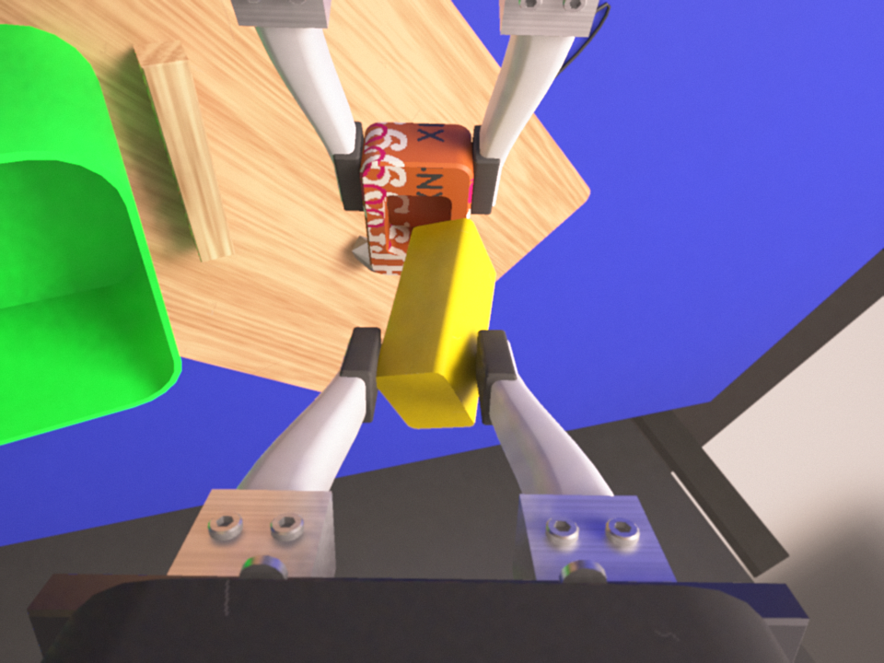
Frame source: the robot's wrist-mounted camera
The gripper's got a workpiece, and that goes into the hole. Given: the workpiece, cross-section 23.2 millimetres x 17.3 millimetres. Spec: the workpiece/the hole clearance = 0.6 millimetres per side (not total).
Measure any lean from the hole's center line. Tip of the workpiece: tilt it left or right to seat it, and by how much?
Left by 9°

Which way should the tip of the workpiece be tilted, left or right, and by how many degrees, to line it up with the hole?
Left, 9 degrees

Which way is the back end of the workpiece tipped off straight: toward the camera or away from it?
The back end is tipped toward the camera.

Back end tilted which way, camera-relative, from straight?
Toward the camera.

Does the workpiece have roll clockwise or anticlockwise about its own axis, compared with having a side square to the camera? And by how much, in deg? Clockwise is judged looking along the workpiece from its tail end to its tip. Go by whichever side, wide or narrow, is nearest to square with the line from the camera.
Anticlockwise, 28°

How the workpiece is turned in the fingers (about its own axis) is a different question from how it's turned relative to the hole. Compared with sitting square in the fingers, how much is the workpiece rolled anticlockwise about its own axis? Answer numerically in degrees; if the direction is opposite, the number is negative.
23

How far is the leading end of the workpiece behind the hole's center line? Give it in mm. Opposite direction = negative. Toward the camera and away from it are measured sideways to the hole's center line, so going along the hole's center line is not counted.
0.9

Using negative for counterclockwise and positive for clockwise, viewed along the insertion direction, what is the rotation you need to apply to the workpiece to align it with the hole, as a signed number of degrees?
+23°

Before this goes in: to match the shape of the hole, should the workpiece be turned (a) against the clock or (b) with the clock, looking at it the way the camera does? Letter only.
b

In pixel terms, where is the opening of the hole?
(417,227)

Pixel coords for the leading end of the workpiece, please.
(455,253)

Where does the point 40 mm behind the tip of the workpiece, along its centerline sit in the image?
(430,375)

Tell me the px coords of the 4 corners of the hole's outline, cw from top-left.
(382,194), (452,196), (449,256), (386,255)

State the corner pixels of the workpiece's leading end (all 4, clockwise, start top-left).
(409,227), (471,216), (497,277), (441,285)

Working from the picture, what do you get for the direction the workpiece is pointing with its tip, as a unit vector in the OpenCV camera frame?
[0.16, -0.79, 0.59]

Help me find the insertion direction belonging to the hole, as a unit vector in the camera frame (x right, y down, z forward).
[0.01, -0.84, 0.55]

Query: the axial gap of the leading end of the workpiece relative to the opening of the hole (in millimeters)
8.4 mm
